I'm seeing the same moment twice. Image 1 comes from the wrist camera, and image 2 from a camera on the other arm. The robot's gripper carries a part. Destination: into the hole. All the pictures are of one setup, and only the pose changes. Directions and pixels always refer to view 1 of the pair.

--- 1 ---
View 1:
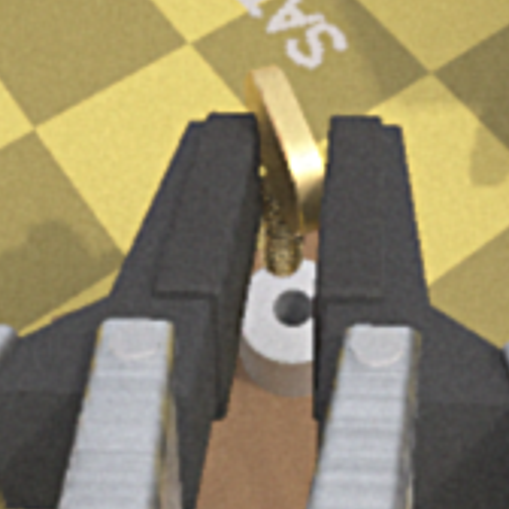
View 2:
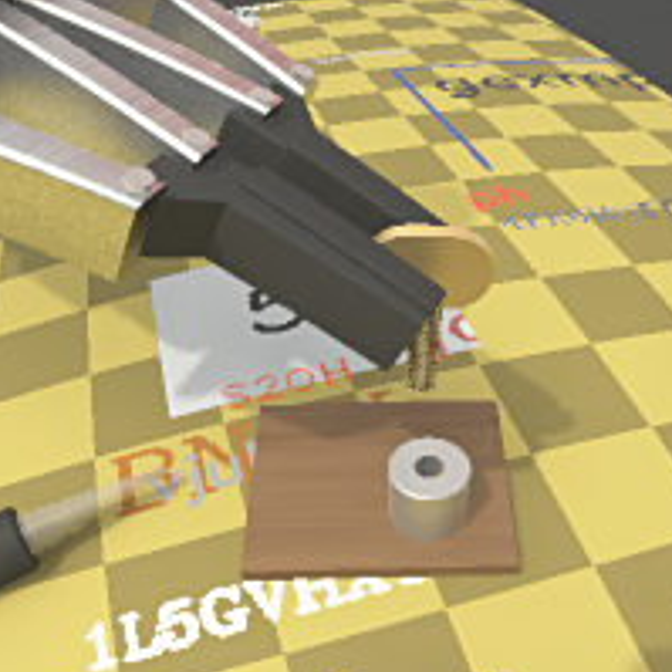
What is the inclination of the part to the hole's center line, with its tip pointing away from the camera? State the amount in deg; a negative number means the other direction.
-2.1
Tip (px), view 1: [282, 260]
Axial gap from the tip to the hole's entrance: 22 mm

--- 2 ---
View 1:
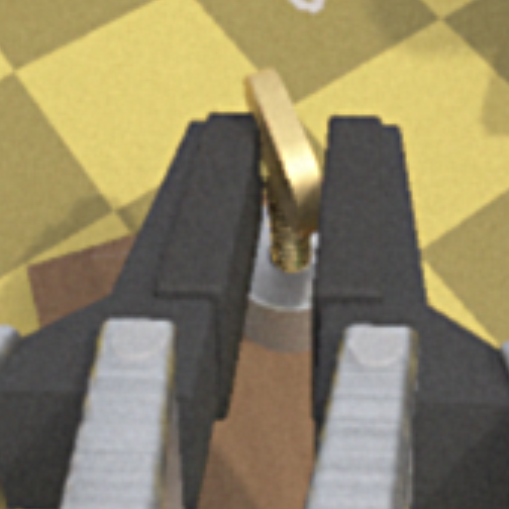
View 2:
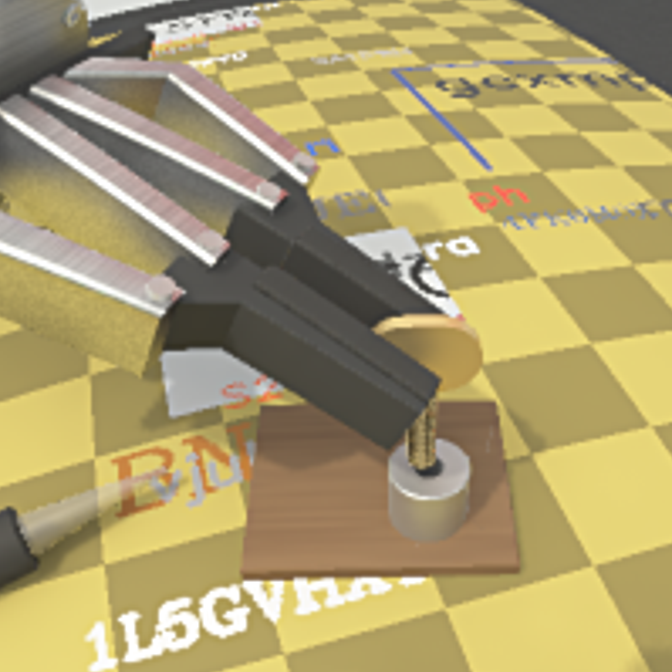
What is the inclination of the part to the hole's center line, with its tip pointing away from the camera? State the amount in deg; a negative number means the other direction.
+1.0
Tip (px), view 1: [292, 254]
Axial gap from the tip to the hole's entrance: 2 mm

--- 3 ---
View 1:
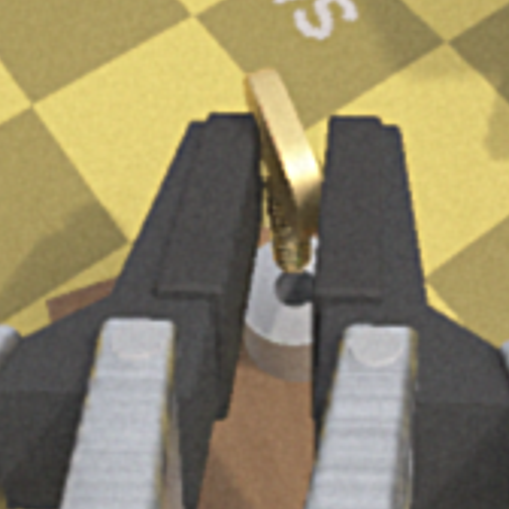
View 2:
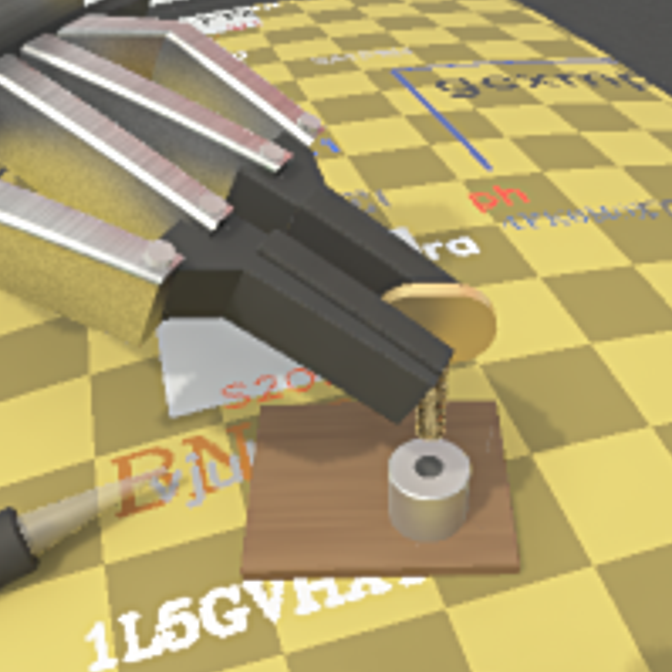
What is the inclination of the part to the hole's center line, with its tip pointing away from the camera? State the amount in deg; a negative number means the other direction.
0.0
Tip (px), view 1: [292, 254]
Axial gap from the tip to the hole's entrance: 11 mm

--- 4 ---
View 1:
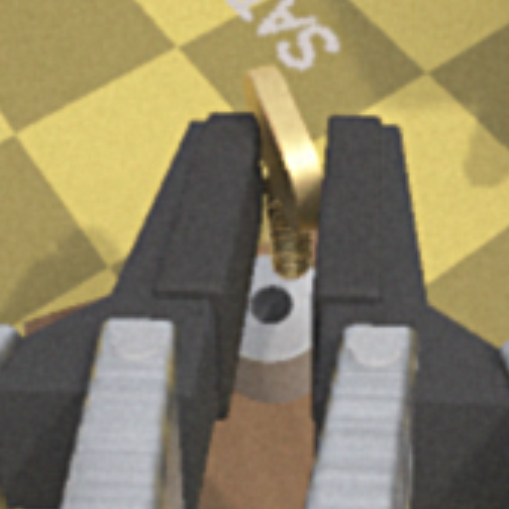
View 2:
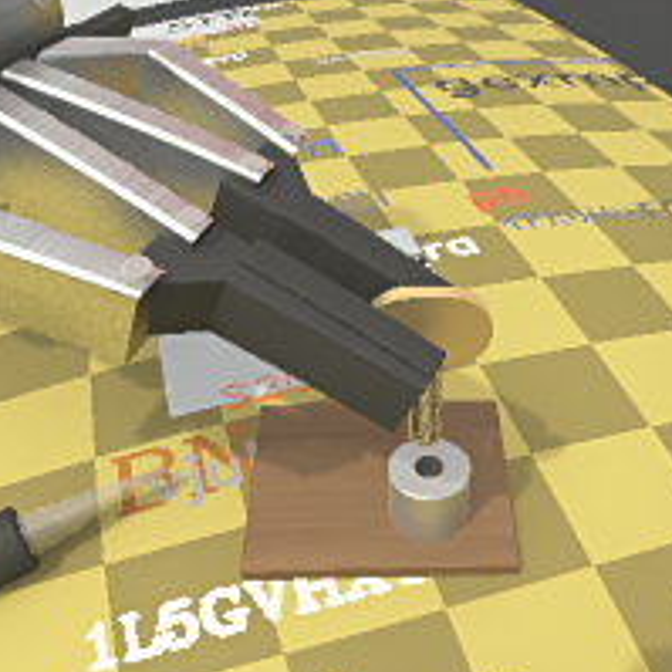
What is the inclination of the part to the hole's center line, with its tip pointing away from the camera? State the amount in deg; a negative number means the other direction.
0.0
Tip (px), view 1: [291, 262]
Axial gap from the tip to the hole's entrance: 12 mm
